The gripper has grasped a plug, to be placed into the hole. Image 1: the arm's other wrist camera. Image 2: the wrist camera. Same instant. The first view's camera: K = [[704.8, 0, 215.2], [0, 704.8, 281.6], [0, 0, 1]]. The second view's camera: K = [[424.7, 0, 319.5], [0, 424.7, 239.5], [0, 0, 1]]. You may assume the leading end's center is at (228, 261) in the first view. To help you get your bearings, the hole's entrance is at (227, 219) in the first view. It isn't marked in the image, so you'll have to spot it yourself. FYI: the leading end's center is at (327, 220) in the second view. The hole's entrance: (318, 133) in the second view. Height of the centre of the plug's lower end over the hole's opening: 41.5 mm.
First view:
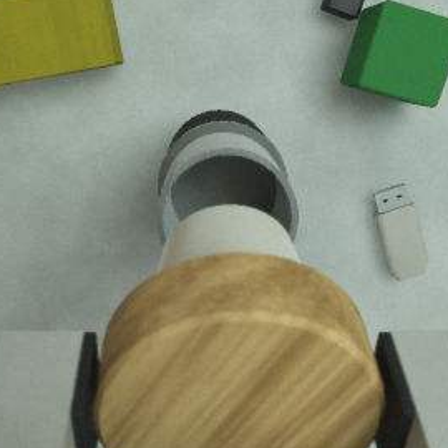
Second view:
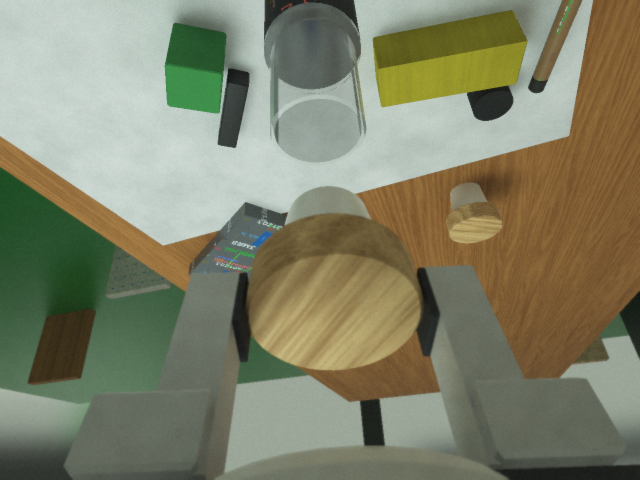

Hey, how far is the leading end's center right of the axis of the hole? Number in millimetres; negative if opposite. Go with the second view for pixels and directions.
1.1

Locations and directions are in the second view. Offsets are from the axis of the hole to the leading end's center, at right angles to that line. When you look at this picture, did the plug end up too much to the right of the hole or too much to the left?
right

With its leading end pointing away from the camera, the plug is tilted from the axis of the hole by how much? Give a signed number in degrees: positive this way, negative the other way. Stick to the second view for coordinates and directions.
21

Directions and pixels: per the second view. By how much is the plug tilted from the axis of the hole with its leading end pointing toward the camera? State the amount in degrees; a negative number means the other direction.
-21

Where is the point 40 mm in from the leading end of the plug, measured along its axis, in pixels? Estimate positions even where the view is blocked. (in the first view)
(238, 403)

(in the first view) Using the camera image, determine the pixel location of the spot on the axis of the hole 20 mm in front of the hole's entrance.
(229, 237)

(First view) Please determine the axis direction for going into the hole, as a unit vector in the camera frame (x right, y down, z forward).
[-0.01, -0.29, 0.96]

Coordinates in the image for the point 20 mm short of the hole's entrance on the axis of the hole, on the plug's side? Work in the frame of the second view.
(320, 172)

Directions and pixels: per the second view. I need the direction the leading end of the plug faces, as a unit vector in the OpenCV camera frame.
[-0.03, -0.62, 0.78]

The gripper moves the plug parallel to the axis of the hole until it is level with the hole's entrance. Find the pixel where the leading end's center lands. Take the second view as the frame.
(321, 133)

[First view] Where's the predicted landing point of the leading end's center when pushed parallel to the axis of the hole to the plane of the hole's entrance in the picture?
(223, 220)
